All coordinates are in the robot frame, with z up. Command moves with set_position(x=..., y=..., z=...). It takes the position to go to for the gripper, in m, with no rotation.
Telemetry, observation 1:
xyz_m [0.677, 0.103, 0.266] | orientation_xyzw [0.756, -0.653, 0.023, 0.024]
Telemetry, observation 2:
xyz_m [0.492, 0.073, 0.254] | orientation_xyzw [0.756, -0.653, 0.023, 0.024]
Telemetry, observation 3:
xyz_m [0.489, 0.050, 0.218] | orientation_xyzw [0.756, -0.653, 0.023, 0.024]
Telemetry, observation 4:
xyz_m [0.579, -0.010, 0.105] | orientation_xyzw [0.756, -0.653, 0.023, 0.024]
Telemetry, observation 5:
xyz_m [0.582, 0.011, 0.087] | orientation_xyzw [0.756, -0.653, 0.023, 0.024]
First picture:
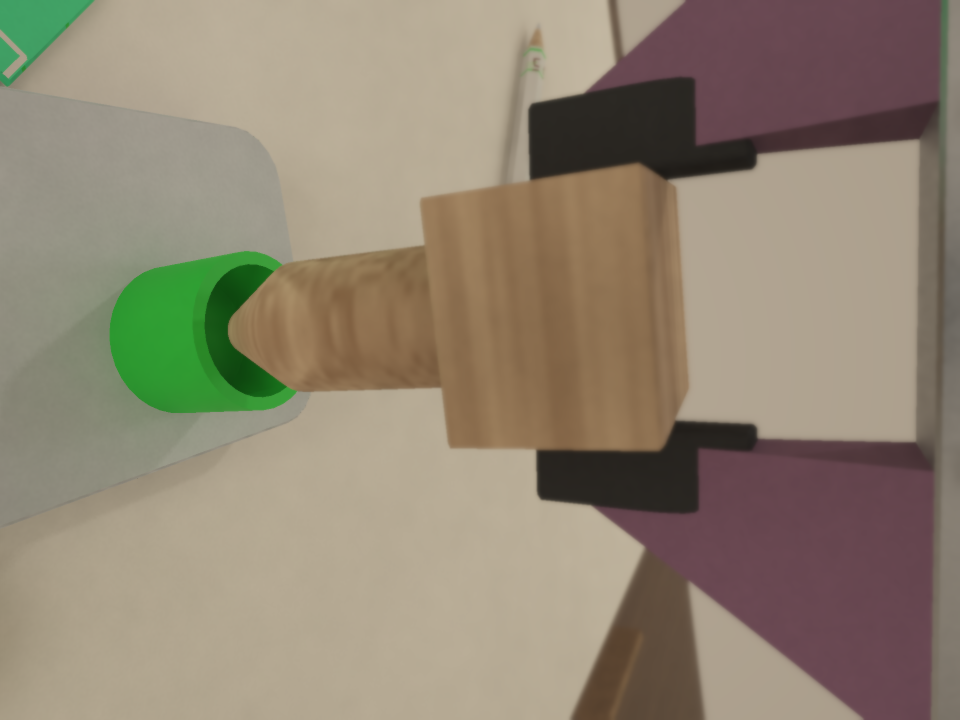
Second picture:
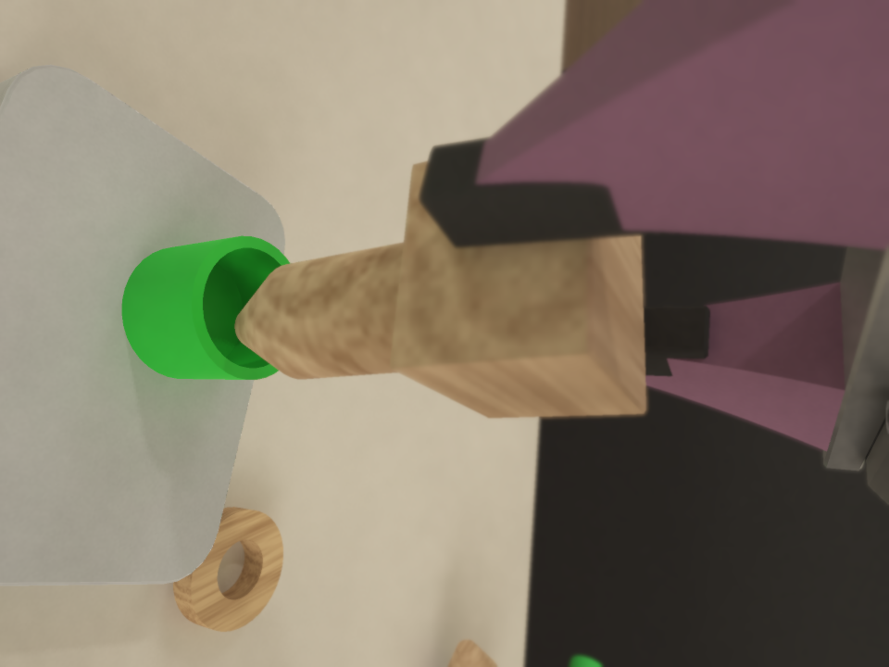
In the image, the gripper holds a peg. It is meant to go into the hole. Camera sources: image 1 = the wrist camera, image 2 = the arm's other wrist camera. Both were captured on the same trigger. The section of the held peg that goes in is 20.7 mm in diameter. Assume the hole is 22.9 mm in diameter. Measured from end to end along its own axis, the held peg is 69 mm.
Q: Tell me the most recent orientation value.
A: [0.756, -0.653, 0.023, 0.024]
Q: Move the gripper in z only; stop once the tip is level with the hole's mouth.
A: set_position(x=0.582, y=0.011, z=0.087)
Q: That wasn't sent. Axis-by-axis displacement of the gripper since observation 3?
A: [0.093, -0.039, -0.131]
